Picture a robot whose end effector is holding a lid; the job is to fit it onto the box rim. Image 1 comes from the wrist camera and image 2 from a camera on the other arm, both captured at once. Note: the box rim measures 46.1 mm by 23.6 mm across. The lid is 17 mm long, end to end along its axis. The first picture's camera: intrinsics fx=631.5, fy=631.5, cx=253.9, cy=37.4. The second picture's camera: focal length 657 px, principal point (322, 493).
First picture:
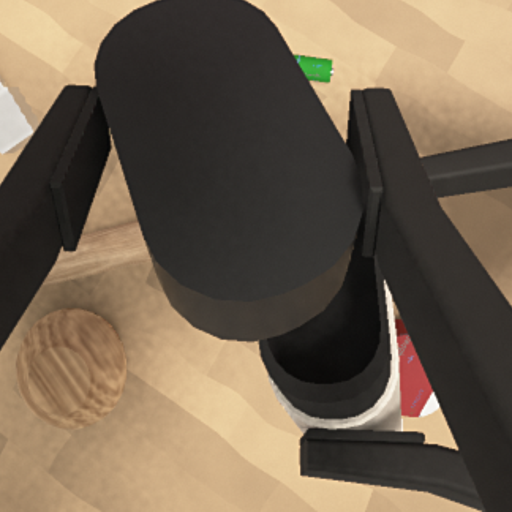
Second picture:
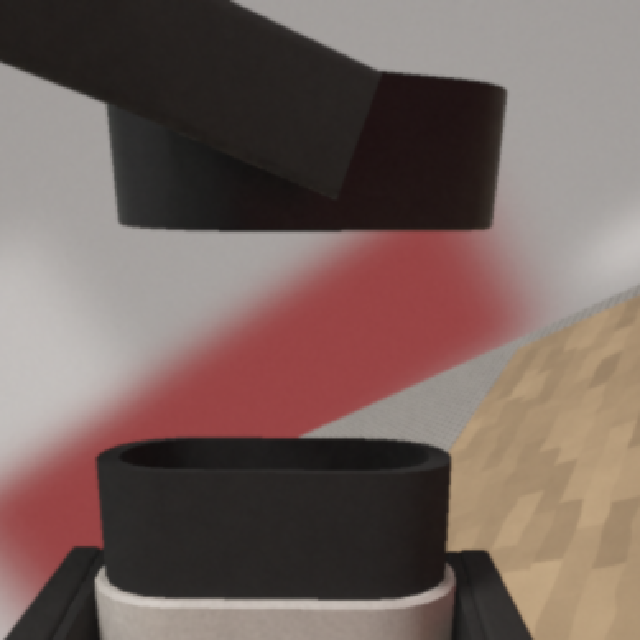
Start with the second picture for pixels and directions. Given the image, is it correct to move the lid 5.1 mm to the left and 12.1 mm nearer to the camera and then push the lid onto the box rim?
Not yet. Swing the lid's back end 10° further from the camera, pivoting on its leading end. Turn it 24° clockwise, as seen from its back end. Then make that move, and guide it straight on.
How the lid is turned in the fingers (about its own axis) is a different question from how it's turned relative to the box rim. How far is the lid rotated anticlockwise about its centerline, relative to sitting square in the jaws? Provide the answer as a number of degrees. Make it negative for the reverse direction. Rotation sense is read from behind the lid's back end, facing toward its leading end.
+24
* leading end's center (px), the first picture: (223, 174)
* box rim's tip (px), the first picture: (319, 265)
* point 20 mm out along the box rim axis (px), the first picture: (307, 222)
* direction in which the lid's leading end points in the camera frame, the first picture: [0.01, 0.65, 0.76]
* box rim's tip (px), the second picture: (276, 452)
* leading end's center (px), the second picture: (312, 225)
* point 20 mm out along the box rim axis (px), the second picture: (274, 295)
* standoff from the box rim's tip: 29.9 mm
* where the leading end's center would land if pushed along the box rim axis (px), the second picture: (312, 437)
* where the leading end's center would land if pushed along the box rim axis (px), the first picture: (256, 245)
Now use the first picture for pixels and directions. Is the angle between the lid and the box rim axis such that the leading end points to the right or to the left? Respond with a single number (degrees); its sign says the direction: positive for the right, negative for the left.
-9
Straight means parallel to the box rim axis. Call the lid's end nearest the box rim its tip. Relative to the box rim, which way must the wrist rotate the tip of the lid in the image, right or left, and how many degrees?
Right, 9 degrees
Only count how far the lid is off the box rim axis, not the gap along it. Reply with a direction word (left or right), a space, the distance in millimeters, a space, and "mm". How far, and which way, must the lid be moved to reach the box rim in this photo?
right 10.1 mm
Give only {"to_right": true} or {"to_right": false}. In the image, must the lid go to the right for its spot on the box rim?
{"to_right": true}
